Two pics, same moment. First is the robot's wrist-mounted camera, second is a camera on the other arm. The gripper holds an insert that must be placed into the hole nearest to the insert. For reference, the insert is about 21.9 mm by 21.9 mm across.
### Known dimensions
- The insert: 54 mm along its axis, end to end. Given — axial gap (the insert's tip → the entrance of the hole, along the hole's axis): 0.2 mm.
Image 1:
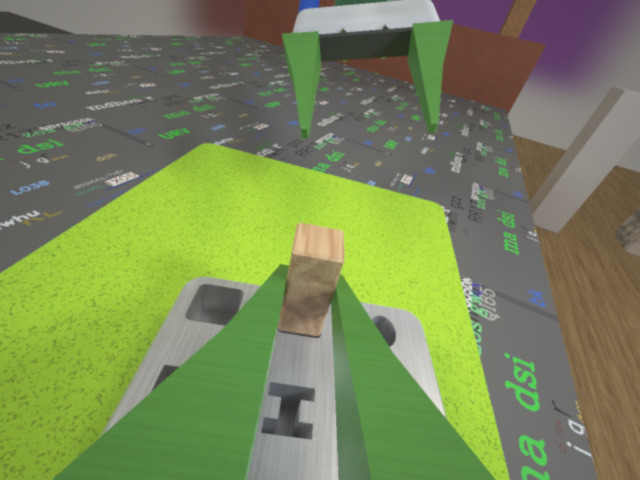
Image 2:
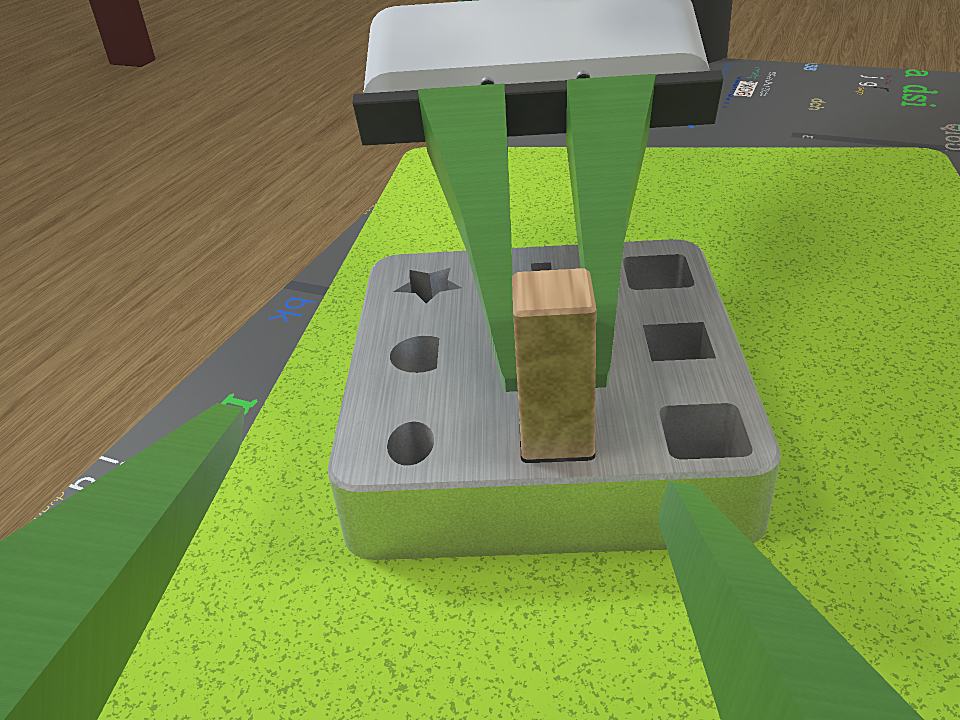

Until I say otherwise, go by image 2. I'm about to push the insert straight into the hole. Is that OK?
Yes. It's lined up and straight, so push it straight in.
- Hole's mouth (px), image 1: (301, 317)
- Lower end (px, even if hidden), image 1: (301, 317)
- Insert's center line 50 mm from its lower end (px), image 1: (318, 246)
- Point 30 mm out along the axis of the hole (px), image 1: (310, 278)
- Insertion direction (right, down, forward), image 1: [-0.18, 0.77, 0.61]
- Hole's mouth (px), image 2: (556, 436)
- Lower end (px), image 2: (556, 436)
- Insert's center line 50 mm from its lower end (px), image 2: (552, 300)
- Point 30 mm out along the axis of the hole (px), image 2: (554, 359)
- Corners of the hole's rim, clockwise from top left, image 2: (518, 414), (589, 411), (596, 460), (520, 463)
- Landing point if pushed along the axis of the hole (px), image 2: (556, 436)
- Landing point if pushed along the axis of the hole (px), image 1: (300, 317)
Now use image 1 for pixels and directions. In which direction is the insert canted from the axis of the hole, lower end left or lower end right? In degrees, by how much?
0°
